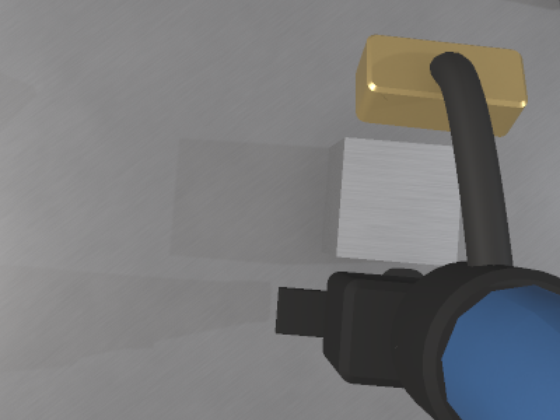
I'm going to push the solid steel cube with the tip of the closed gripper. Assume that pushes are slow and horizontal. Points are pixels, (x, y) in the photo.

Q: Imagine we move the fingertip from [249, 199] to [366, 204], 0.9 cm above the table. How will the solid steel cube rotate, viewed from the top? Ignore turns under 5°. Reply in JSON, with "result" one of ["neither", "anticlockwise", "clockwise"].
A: {"result": "neither"}

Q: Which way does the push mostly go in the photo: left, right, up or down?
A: right
